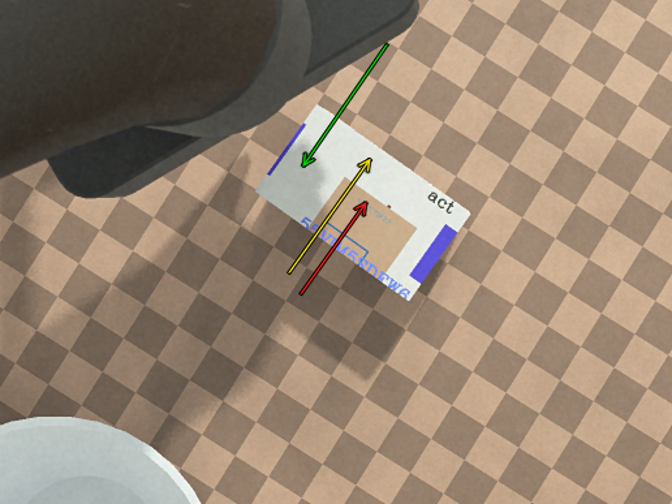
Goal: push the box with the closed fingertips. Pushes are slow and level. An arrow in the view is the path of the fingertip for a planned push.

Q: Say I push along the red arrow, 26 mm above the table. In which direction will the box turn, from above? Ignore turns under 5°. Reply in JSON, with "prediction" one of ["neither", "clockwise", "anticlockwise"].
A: {"prediction": "neither"}
